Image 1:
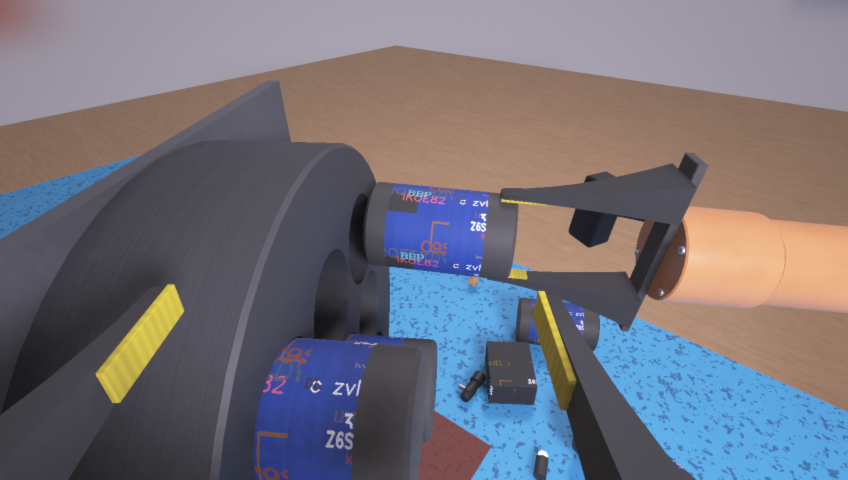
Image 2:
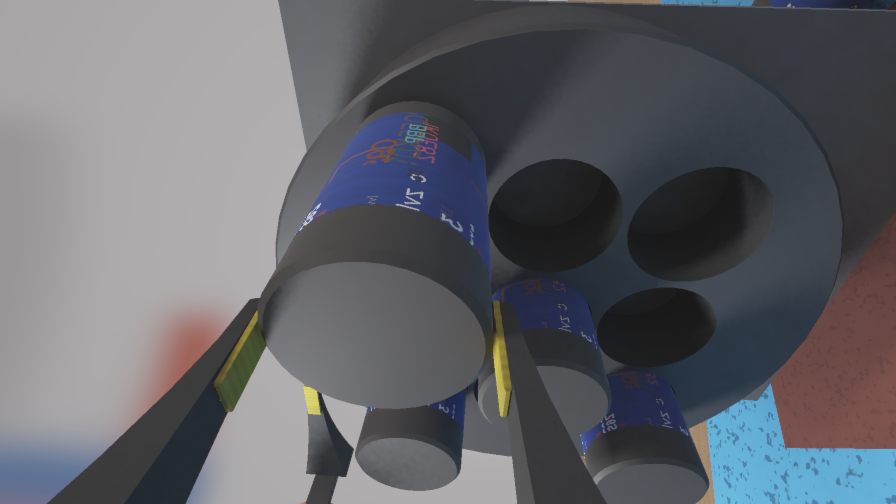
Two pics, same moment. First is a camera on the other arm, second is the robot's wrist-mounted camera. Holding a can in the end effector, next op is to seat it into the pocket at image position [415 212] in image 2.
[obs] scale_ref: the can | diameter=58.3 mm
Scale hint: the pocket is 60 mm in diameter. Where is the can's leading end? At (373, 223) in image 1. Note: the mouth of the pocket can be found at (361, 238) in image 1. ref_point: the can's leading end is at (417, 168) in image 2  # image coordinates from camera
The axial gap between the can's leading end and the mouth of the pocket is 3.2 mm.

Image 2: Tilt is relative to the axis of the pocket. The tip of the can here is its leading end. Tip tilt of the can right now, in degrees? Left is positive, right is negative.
+3°

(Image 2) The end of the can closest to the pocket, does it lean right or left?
It leans left.

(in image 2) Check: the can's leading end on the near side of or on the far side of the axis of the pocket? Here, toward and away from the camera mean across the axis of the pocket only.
near side

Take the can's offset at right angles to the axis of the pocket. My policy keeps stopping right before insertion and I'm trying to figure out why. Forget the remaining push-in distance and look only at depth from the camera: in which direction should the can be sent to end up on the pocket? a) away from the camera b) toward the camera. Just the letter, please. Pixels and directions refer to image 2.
a

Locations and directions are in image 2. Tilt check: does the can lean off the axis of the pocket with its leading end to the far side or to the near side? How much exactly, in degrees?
2° to the near side
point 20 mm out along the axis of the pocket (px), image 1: (391, 240)
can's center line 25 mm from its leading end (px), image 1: (408, 226)
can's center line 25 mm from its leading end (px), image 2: (410, 198)
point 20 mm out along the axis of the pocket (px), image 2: (408, 235)
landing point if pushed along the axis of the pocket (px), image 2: (418, 165)
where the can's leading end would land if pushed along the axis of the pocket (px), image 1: (369, 222)

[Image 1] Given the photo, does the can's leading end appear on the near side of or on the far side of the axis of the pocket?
far side

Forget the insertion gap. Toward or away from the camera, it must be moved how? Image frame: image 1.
Toward the camera
